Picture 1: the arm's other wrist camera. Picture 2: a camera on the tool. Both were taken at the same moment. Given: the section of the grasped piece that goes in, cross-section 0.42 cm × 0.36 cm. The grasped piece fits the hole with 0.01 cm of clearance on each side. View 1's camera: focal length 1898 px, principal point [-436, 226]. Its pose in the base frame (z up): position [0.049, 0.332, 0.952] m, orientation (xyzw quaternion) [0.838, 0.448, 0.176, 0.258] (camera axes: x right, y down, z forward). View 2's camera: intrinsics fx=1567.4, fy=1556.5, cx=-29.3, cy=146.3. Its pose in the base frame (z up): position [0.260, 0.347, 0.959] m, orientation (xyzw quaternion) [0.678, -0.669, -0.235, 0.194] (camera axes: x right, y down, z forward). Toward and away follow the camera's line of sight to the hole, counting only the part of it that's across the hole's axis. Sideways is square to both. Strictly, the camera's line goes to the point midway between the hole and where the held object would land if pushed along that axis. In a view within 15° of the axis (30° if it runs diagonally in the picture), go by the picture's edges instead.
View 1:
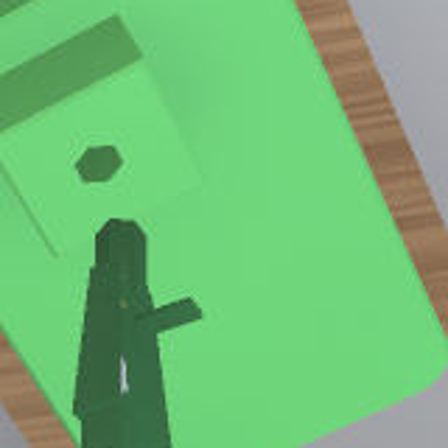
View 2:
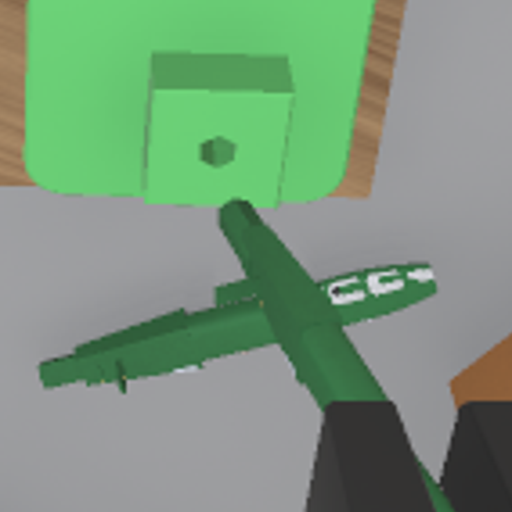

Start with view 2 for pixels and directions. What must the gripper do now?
Tilt the grasped piece's rear end 17° to the left and 4° toward the viewer, pivoting on its tip. Twist it 7° clockwise, as seen from its rear end. Move the grasped piece 1 mm to the left and 1 mm toward the viewer. Then slide it straight in.
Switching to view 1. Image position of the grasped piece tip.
[120, 233]
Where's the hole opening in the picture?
[98, 164]
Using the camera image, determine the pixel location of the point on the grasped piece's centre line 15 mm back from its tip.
[122, 366]
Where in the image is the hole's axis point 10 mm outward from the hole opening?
[133, 230]
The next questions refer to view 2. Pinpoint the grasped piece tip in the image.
[233, 212]
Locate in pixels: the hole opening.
[217, 152]
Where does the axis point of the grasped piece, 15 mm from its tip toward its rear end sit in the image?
[290, 303]
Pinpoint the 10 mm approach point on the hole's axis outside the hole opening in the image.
[224, 206]
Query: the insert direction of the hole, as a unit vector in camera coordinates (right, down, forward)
[0.06, -0.58, 0.81]
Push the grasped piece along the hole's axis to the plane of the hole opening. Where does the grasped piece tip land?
[226, 156]
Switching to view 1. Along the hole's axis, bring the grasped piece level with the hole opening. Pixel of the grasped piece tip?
[86, 165]
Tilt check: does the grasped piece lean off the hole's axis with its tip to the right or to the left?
Right
